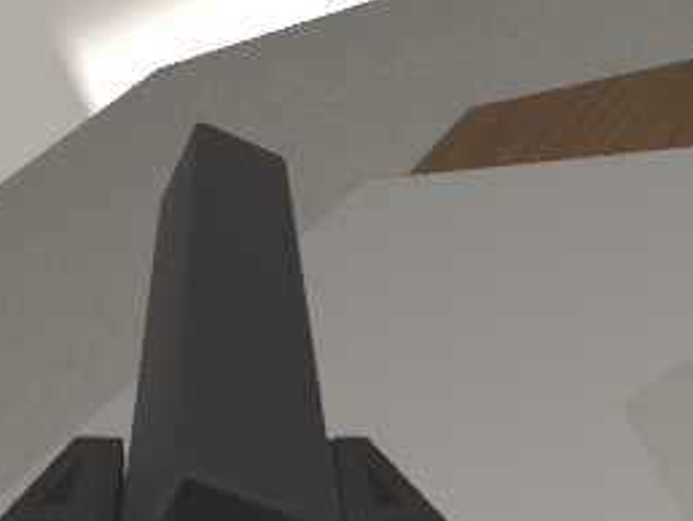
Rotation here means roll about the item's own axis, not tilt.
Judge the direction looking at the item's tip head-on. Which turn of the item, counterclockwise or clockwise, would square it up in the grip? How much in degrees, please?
25° clockwise

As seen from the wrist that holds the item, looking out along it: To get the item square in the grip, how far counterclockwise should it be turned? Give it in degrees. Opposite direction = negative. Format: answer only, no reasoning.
25

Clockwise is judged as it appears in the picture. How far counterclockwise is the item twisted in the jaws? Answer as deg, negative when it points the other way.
-25
